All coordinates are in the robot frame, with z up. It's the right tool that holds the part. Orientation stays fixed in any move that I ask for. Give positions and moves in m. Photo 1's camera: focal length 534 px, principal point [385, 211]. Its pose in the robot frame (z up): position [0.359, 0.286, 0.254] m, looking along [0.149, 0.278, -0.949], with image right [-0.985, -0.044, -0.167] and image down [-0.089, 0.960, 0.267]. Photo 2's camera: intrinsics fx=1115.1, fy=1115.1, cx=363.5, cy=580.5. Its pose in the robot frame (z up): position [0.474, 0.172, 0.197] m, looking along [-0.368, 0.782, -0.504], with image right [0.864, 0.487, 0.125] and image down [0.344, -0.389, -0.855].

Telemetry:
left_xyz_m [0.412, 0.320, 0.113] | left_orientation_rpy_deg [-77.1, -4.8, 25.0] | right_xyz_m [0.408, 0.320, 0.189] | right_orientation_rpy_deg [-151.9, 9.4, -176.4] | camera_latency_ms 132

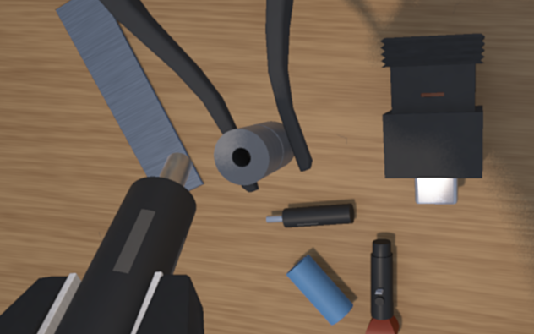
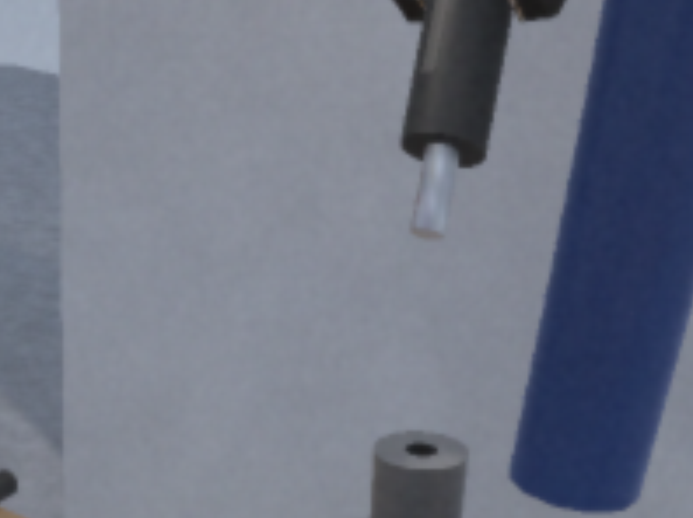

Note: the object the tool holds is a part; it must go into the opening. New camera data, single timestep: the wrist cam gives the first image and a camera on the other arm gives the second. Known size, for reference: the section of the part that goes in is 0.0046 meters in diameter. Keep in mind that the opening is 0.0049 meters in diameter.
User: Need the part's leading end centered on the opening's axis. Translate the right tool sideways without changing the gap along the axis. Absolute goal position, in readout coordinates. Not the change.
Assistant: [0.408, 0.324, 0.189]
